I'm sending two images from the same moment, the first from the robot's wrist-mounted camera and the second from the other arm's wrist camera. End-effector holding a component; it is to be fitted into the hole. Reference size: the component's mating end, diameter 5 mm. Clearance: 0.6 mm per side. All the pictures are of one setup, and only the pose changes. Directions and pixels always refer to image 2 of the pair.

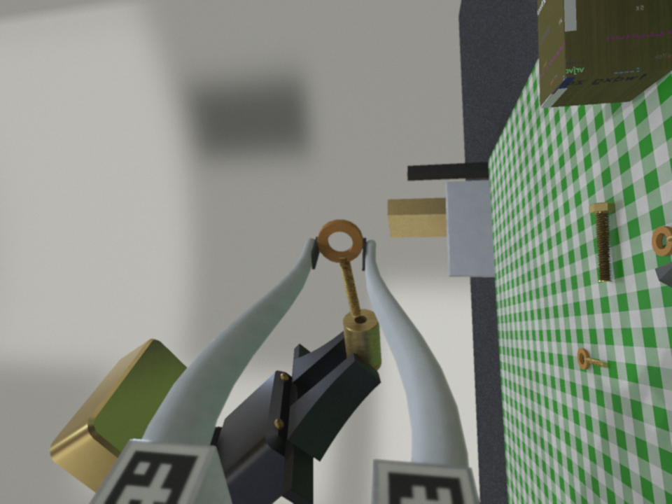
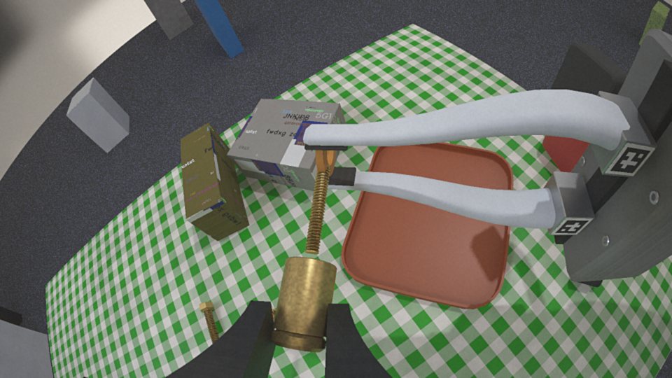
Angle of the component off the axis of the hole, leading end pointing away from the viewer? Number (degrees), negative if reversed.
5

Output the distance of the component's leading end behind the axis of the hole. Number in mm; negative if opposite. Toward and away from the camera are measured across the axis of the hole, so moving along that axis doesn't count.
-2

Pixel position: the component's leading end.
(311,253)

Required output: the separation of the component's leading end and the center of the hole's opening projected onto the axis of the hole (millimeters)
3 mm

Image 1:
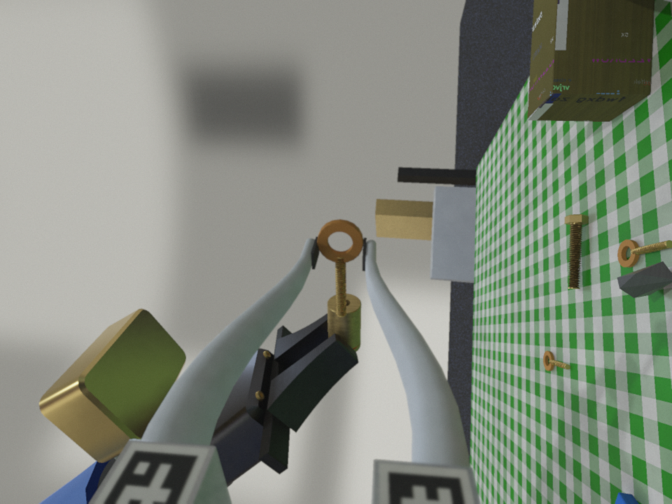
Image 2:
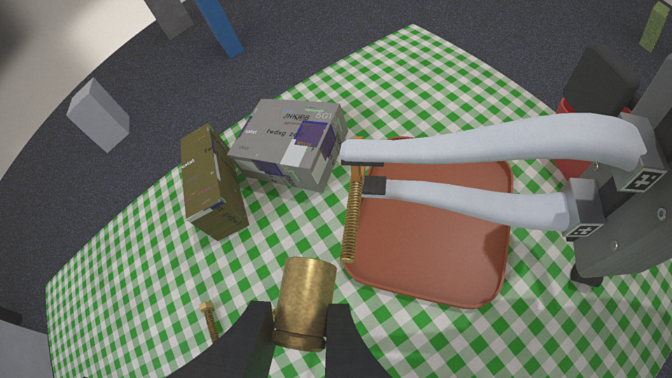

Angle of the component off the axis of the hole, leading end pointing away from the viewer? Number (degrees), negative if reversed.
0

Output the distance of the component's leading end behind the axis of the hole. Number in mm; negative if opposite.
-3

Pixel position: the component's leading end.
(346,261)

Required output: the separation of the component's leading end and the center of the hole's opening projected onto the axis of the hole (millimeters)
2 mm

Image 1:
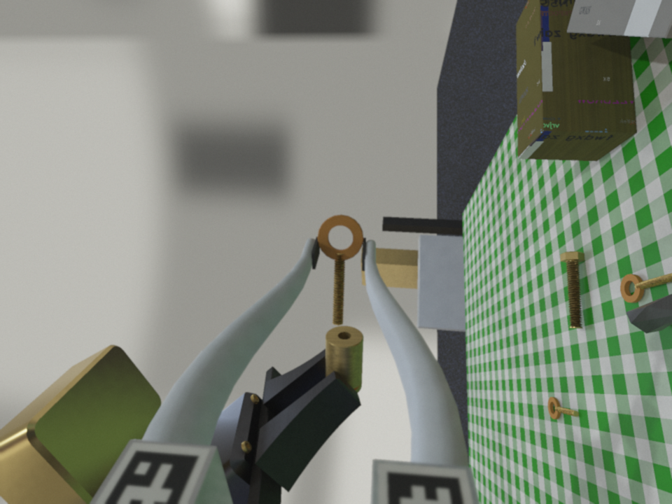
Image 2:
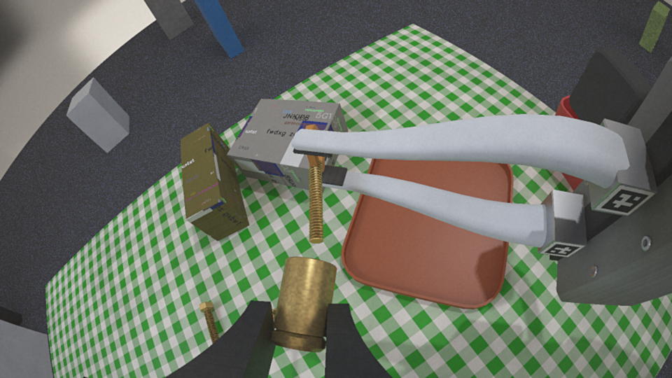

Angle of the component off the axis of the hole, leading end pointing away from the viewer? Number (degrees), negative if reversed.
-4

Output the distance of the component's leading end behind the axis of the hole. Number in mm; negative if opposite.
-3

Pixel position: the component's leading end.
(316,241)

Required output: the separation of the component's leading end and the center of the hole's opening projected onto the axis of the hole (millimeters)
7 mm

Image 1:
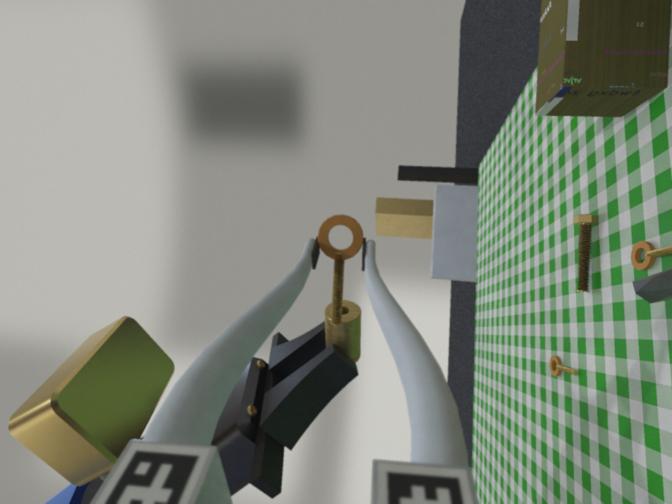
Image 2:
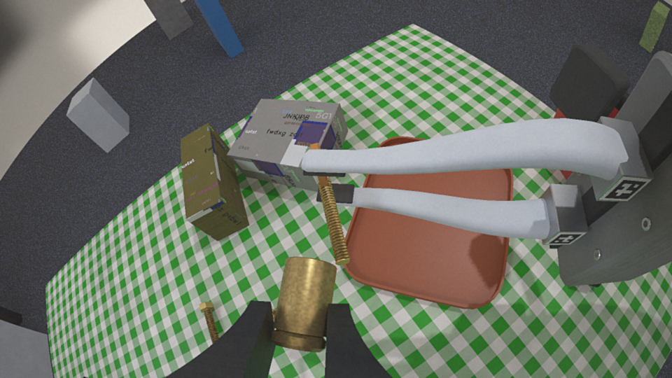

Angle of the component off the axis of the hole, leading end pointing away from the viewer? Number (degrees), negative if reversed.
-7

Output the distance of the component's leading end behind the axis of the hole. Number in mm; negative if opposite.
-5

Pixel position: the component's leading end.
(343,262)

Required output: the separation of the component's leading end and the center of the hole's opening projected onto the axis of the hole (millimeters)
1 mm
